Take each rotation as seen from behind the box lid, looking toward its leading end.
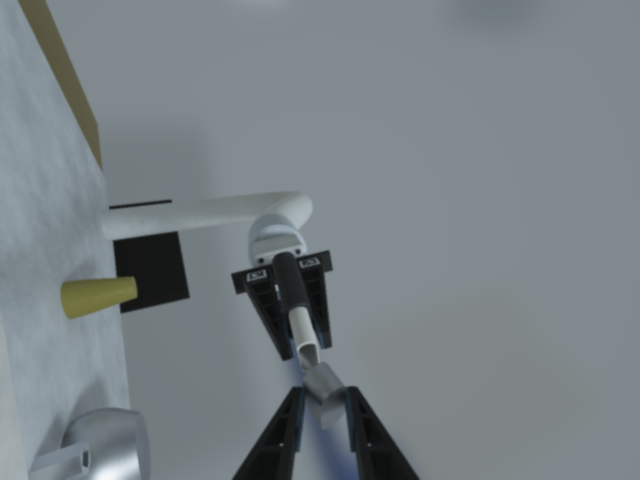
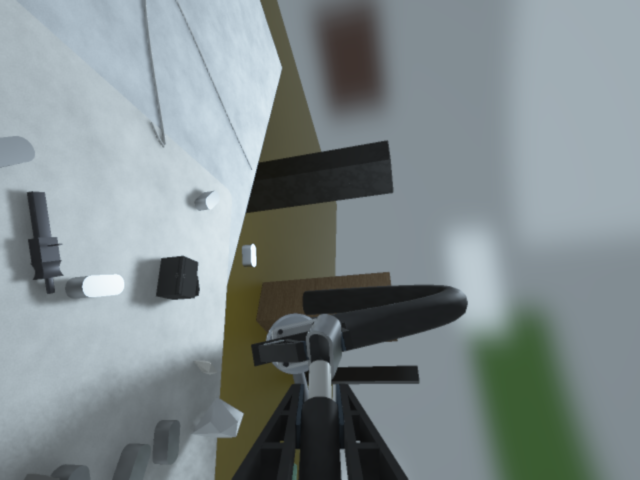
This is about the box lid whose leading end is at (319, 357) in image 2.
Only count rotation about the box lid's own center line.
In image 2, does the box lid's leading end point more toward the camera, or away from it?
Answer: toward
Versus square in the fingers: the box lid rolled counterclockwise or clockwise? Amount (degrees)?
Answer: counterclockwise, 1°
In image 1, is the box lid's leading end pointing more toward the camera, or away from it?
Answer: away
